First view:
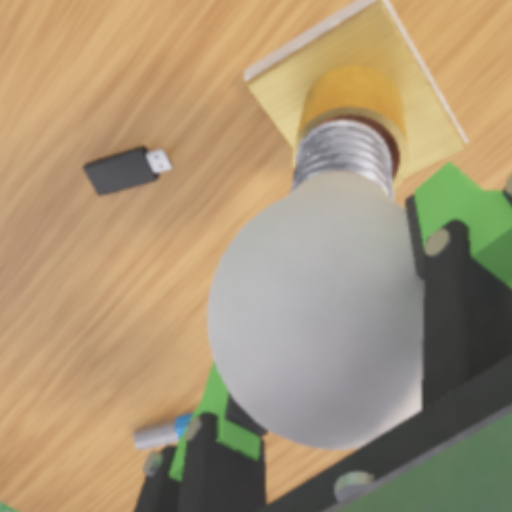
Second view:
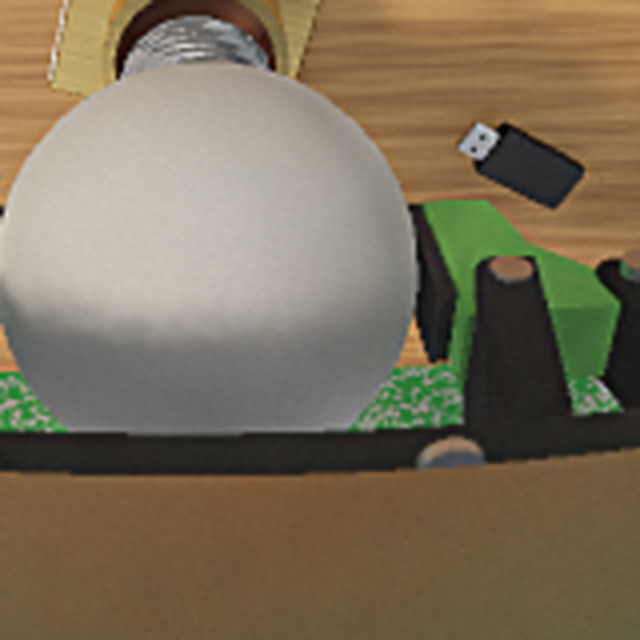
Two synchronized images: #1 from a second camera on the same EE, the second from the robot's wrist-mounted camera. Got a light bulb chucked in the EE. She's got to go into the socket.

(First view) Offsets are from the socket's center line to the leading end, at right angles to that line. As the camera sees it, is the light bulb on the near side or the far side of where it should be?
the near side

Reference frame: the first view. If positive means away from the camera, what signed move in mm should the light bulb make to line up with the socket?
+1.3 mm

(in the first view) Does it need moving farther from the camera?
Yes.

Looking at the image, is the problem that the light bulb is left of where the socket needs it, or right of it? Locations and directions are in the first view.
It's left of it.

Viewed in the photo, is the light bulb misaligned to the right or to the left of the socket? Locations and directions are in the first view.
Left

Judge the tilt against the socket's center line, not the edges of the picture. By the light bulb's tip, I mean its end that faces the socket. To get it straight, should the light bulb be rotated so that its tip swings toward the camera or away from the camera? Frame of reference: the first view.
Away from the camera
